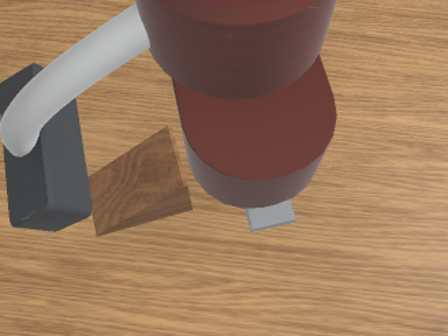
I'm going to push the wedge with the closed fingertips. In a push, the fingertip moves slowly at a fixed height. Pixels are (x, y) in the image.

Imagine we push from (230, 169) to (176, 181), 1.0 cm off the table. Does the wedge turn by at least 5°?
No.
